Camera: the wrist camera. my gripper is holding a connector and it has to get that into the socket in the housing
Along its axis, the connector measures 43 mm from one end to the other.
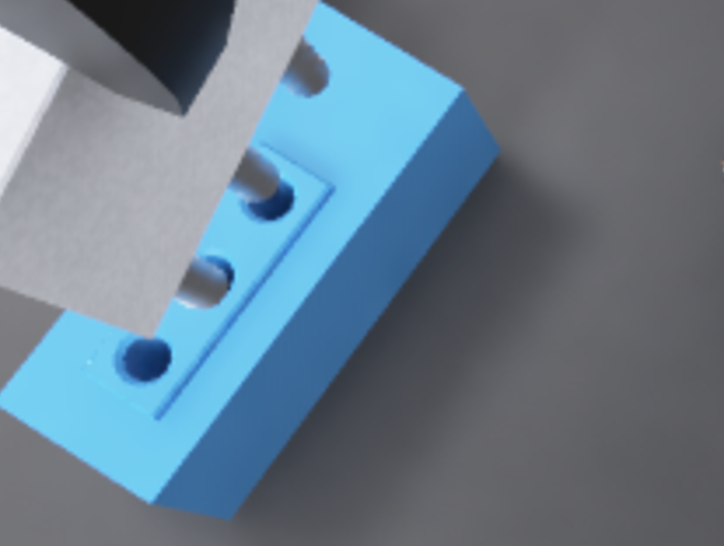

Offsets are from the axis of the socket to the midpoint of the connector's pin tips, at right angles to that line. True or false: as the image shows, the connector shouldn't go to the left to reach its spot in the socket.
False
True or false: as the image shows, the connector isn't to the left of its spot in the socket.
True
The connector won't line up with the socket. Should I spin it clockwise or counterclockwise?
Spin it 11° clockwise.
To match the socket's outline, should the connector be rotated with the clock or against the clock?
with
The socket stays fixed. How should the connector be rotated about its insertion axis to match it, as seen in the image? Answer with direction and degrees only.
clockwise 11 degrees
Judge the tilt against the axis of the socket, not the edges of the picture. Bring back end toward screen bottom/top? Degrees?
Toward screen top, 4°
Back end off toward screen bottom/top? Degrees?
Toward screen bottom, 4°
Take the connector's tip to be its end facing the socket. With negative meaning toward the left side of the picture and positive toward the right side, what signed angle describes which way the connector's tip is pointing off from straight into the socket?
-3°
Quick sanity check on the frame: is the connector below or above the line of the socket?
Above
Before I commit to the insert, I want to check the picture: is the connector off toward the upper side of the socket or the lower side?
It's off toward the upper side in the picture.
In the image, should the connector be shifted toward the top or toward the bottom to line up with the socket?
Toward the bottom
